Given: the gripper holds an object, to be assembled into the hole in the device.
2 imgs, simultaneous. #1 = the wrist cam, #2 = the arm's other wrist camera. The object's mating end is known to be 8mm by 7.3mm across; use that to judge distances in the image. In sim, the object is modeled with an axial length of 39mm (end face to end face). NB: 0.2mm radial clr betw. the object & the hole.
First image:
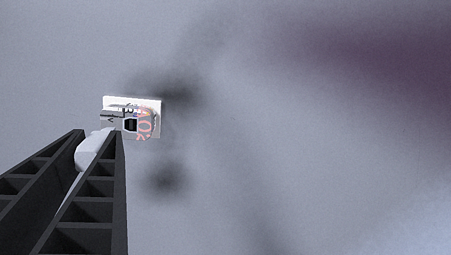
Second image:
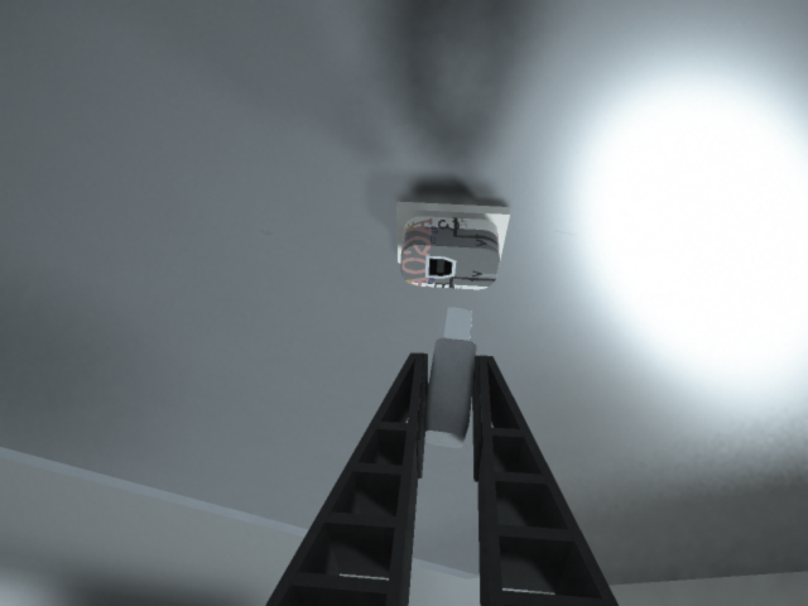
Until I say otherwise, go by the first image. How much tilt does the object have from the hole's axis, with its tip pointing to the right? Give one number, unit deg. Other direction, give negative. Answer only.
-5
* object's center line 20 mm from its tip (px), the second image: (452, 373)
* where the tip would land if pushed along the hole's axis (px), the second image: (460, 269)
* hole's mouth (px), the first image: (130, 124)
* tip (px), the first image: (109, 133)

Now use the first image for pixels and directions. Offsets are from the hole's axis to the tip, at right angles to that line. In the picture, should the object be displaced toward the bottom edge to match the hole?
Yes

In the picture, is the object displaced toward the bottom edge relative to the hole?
No
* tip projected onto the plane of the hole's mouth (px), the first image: (119, 123)
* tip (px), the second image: (460, 315)
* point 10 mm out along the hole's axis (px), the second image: (439, 290)
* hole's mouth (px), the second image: (440, 267)
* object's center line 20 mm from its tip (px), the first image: (98, 146)

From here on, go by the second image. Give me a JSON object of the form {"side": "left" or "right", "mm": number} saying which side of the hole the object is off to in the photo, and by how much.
{"side": "right", "mm": 7}

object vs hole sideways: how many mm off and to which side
7 mm, right
